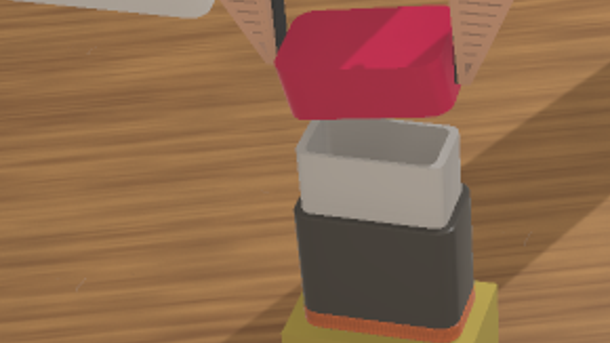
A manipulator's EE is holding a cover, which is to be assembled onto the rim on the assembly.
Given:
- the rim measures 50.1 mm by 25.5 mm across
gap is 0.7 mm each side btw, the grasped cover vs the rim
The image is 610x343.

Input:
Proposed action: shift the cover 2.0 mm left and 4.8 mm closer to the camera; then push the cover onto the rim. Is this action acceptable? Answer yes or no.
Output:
No. Tilt the cover's upper end 11° right and 4° farther from the camera, pivoting on its leading end. Then make that move, and push it straight on.
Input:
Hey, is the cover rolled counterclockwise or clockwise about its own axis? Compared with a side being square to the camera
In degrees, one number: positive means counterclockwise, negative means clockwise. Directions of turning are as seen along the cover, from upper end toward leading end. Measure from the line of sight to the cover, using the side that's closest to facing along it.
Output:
-26
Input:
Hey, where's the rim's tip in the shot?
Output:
(377, 139)
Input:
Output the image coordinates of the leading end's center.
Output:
(379, 88)
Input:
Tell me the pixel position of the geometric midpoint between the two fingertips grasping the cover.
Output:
(370, 67)
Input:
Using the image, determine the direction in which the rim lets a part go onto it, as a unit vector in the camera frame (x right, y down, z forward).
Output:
[0.04, 0.74, 0.67]
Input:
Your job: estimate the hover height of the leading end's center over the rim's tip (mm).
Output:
16.5
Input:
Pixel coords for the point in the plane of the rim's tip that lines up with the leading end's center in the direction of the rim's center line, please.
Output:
(383, 131)
